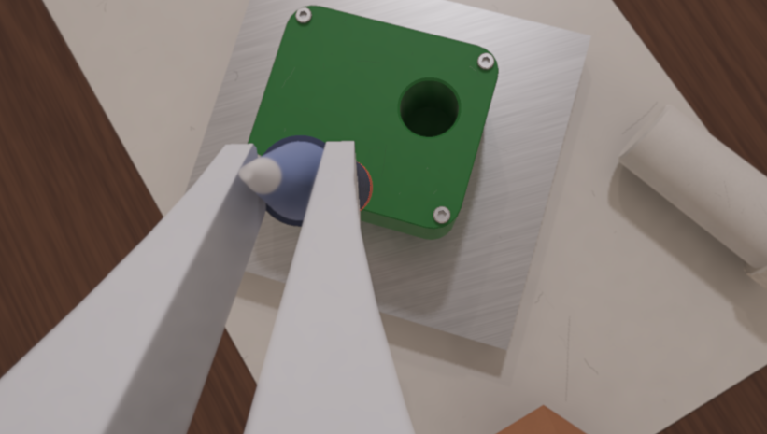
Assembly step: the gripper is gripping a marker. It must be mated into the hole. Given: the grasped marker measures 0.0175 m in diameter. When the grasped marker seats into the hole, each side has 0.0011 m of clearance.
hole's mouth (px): (429, 107)
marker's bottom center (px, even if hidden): (344, 187)
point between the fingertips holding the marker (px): (296, 174)
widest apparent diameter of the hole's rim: 59 px
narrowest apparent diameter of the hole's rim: 56 px
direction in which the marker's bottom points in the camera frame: [0.07, -0.03, 1.00]
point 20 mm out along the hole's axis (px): (430, 87)
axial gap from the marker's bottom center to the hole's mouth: 16.3 mm
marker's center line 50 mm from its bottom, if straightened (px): (316, 147)
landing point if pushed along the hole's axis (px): (350, 196)
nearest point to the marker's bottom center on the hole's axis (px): (429, 91)
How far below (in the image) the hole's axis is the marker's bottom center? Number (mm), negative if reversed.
29.8
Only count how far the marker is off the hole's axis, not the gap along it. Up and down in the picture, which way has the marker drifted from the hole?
Down
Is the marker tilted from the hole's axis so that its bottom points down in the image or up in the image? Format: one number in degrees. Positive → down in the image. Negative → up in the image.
-9.4
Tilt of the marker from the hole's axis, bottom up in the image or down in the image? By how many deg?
up, 9.4°
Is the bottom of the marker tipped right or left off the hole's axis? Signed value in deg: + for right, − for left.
-0.1
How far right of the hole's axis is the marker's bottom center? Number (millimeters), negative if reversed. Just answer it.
-26.3
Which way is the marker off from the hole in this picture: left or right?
left
